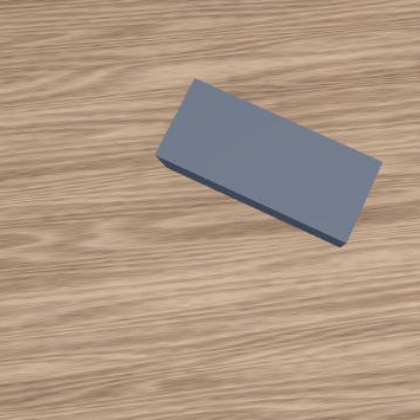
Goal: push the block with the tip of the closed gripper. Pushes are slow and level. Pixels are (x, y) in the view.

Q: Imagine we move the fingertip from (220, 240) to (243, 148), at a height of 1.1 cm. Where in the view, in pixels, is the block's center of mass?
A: (269, 165)

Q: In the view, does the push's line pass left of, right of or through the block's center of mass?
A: Left of it

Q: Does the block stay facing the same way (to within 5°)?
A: No.
